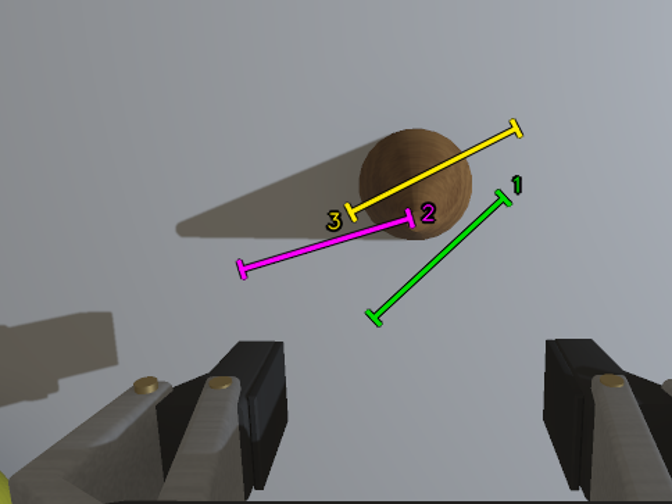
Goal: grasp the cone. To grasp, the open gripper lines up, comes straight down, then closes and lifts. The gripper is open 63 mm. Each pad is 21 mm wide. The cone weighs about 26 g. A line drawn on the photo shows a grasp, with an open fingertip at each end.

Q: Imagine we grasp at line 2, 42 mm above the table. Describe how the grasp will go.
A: A finger hits the cone on the way in.
